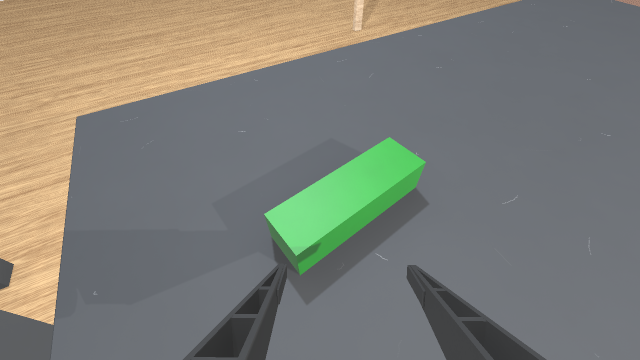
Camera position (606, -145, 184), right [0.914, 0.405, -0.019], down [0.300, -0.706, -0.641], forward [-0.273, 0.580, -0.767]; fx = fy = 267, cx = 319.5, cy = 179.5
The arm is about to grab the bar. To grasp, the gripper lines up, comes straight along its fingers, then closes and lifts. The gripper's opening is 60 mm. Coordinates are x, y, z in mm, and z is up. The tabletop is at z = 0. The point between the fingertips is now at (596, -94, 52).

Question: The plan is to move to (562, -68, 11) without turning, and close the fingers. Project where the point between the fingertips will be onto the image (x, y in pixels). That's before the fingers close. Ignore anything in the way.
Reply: (311, 240)

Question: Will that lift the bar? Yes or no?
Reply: No

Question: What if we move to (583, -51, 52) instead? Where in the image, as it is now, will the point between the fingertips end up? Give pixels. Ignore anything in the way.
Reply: (350, 199)

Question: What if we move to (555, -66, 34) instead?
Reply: (301, 218)
